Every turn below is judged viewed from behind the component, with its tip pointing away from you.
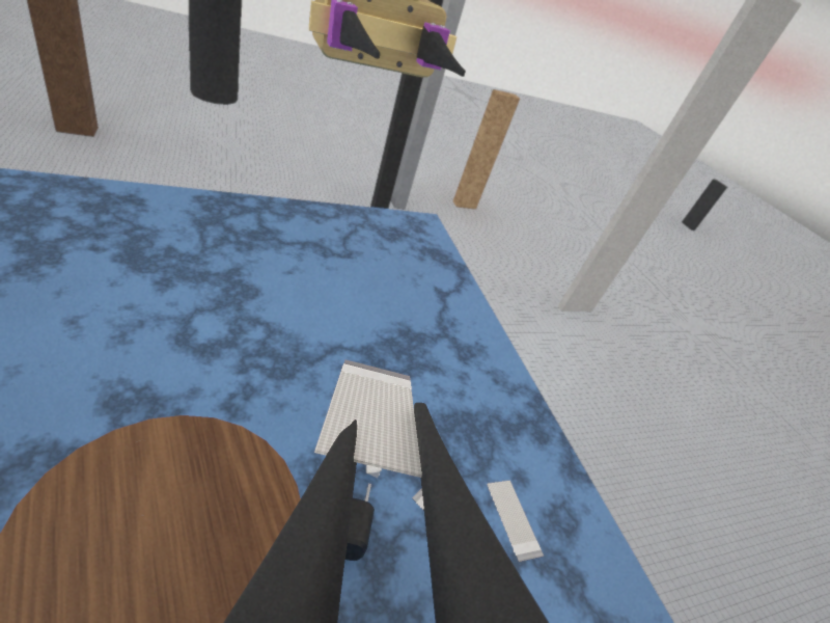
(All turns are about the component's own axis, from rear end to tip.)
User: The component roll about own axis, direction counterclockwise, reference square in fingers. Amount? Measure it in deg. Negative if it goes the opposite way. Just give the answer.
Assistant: -15
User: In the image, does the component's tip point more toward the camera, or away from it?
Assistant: Away
